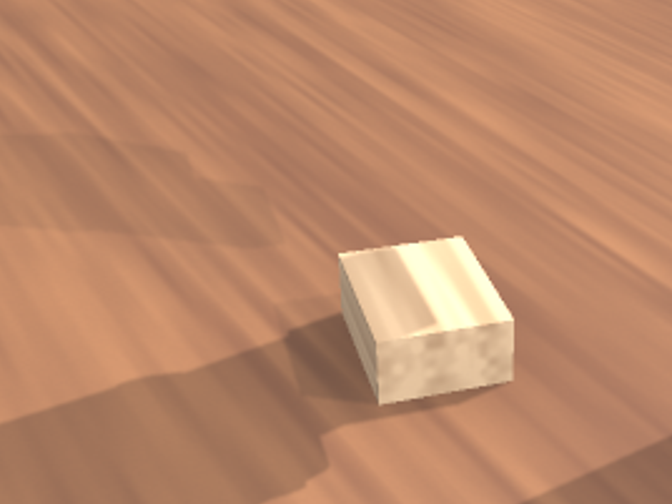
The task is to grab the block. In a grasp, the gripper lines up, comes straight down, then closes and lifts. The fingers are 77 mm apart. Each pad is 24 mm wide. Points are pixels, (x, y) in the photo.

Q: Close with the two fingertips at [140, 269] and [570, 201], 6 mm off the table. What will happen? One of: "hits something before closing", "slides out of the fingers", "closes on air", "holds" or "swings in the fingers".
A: closes on air
